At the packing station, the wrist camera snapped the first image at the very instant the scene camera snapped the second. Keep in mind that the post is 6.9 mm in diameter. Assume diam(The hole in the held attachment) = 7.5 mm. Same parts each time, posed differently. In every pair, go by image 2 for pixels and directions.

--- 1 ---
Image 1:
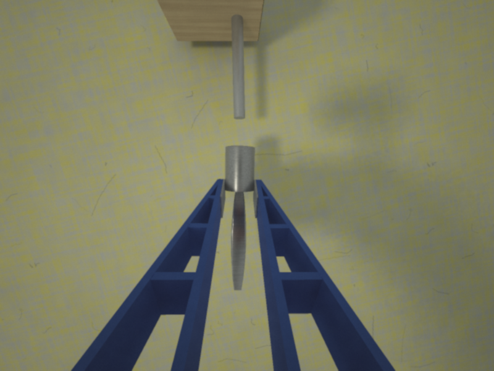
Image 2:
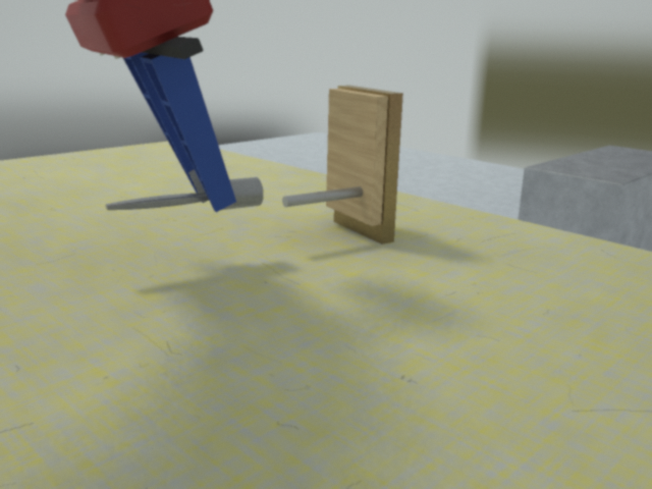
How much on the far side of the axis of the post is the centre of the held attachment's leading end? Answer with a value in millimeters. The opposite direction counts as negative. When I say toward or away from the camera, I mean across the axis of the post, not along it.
-2.3
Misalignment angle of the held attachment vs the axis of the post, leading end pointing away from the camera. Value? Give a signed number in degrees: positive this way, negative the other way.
-2

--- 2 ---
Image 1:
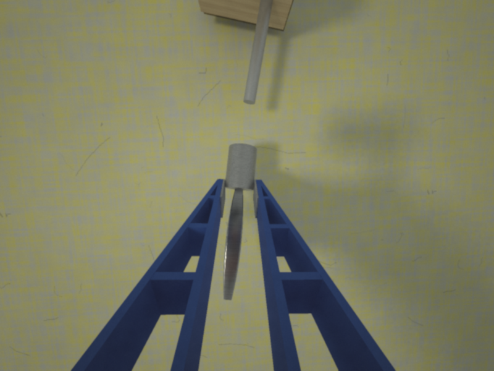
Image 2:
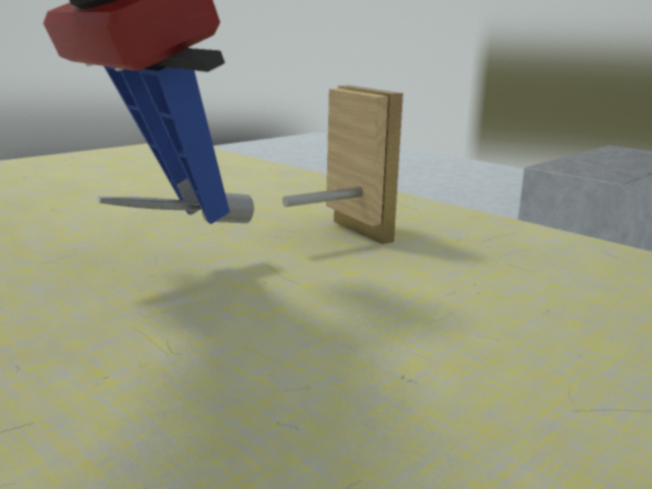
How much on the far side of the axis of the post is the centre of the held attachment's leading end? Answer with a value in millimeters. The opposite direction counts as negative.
-0.8
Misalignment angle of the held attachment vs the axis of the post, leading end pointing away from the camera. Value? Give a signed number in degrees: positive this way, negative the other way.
7

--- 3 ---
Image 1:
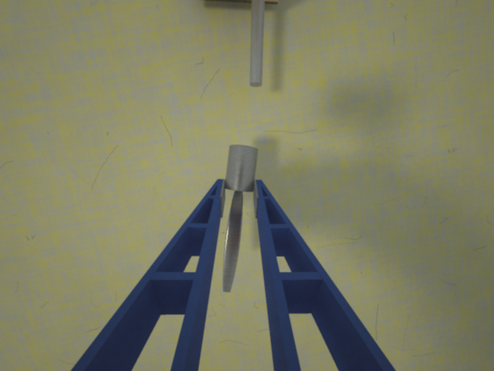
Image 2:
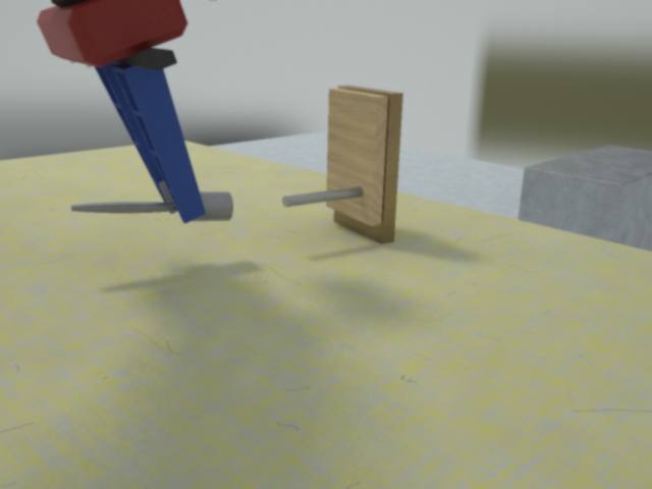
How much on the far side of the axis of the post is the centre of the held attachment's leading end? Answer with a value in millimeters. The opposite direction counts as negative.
5.6
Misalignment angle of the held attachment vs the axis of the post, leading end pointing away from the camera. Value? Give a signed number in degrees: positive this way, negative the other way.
-4

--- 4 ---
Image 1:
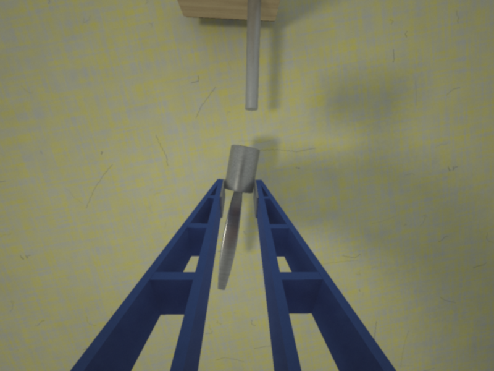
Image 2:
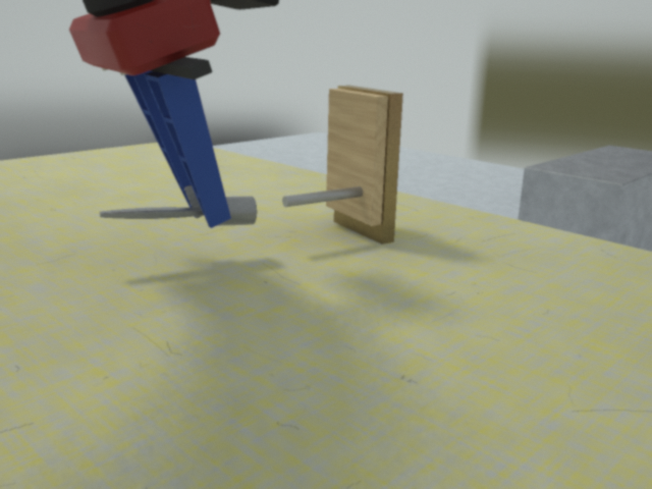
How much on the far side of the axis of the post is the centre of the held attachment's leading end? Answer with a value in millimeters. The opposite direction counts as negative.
3.5
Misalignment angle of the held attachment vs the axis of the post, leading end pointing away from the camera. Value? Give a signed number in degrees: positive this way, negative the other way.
-7

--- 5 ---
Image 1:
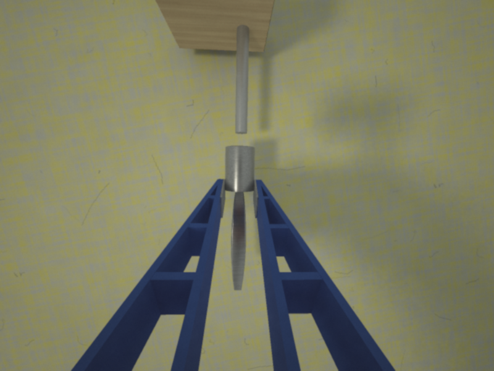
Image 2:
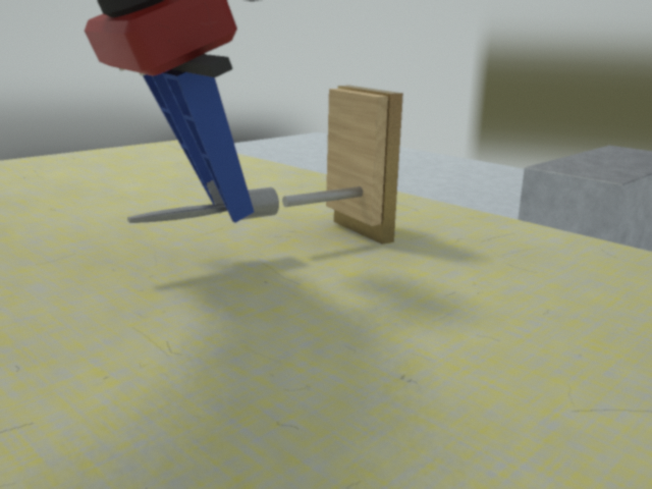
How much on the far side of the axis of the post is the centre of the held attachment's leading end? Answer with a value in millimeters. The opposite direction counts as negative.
0.0
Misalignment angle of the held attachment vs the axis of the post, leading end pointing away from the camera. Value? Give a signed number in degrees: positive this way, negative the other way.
0
